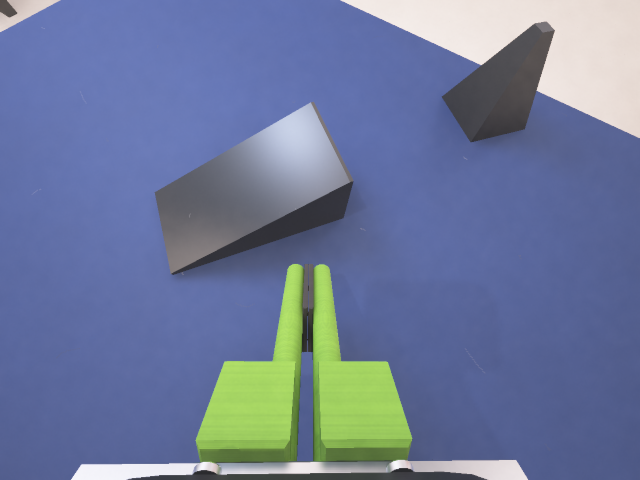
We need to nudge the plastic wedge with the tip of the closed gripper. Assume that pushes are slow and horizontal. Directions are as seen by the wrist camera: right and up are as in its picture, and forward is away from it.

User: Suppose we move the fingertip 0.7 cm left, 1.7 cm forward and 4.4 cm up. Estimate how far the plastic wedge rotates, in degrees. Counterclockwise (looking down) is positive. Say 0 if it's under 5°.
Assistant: 6
